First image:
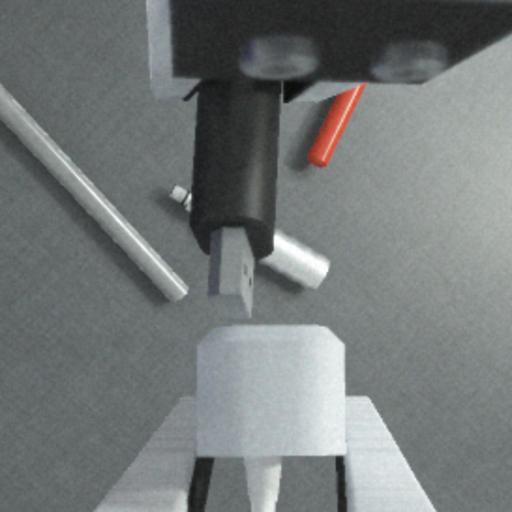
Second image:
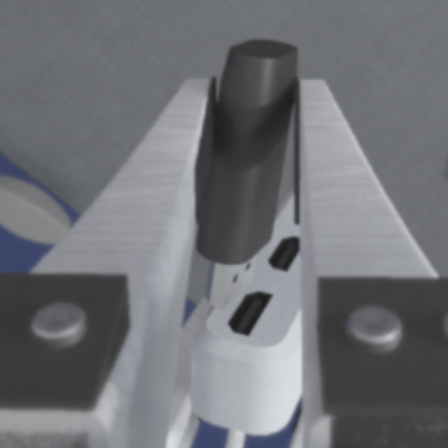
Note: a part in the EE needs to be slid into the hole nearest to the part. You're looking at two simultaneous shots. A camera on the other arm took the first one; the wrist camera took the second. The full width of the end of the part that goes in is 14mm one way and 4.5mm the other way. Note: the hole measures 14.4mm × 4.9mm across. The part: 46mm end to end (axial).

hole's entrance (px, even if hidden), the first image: (262, 332)
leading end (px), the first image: (229, 306)
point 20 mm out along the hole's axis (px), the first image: (261, 184)
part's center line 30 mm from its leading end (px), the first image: (240, 97)
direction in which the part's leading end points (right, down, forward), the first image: [-0.03, 0.97, -0.24]
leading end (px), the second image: (227, 290)
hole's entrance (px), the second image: (249, 311)
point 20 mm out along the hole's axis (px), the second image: (256, 212)
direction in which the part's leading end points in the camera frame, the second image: [-0.15, 0.98, 0.15]
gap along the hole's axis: 3.4 mm
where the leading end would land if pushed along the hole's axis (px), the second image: (226, 307)
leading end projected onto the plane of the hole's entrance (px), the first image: (229, 332)

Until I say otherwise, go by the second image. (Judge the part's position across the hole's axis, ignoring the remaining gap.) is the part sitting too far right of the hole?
no

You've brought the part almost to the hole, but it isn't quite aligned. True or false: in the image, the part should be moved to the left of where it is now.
False

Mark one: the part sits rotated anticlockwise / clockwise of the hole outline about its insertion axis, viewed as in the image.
clockwise

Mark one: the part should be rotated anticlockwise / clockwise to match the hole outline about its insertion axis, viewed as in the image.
anticlockwise

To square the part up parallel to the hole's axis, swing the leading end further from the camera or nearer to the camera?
further

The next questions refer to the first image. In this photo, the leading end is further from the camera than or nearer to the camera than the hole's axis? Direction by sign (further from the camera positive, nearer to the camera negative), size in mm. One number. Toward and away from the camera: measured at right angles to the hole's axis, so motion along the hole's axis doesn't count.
-0.3
